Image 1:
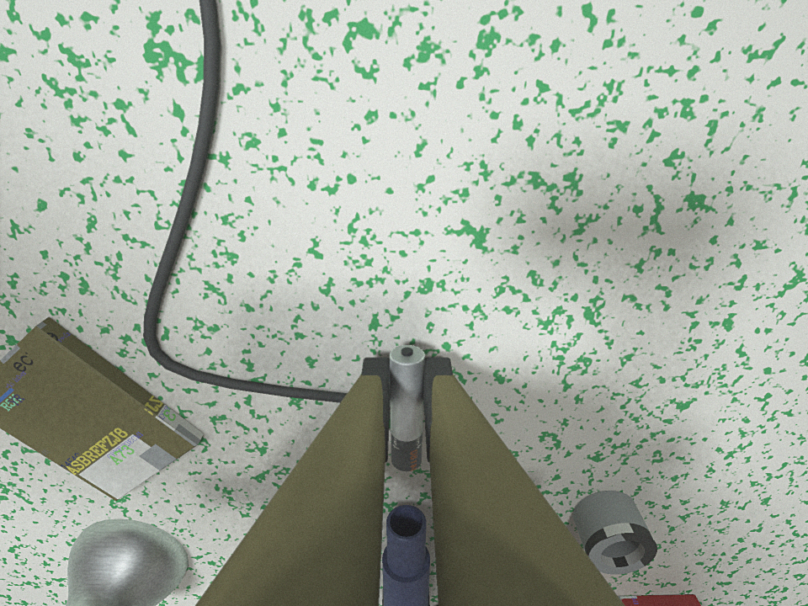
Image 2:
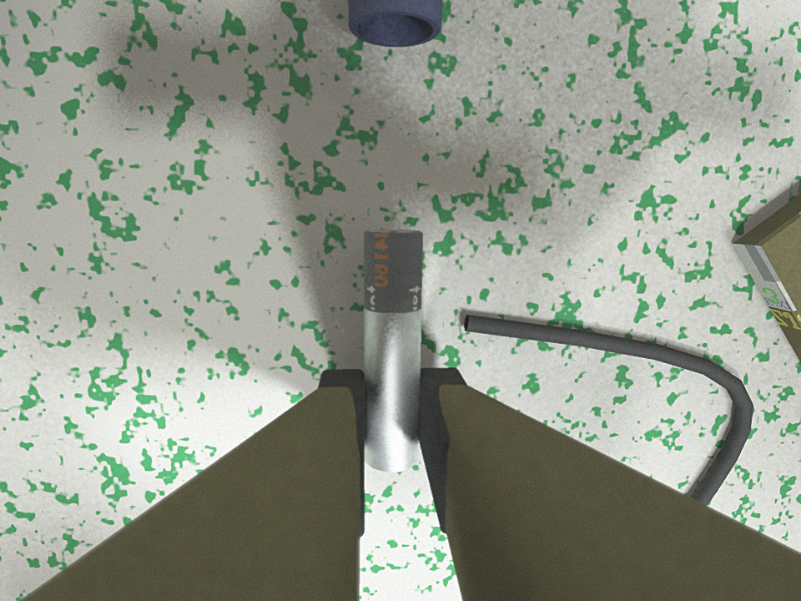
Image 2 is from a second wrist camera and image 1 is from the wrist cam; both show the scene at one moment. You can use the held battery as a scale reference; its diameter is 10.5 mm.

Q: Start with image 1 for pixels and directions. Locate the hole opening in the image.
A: [406, 521]

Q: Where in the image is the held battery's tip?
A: [406, 460]

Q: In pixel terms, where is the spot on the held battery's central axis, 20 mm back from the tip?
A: [406, 415]

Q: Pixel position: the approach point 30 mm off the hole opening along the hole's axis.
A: [406, 464]

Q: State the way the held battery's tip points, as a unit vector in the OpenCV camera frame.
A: [0.00, 0.88, 0.47]

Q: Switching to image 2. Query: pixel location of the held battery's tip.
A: [393, 230]

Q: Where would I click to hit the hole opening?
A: [395, 30]

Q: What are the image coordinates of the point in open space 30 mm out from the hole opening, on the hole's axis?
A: [393, 217]

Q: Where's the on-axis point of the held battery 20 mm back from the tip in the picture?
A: [392, 339]

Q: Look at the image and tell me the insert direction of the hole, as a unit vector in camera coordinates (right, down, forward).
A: [0.01, -0.98, -0.19]

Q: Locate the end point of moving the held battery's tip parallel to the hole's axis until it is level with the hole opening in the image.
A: [395, 30]

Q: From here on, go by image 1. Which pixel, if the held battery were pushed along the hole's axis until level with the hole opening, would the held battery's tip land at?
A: [406, 521]

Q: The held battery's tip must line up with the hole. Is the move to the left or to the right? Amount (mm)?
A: 0 mm
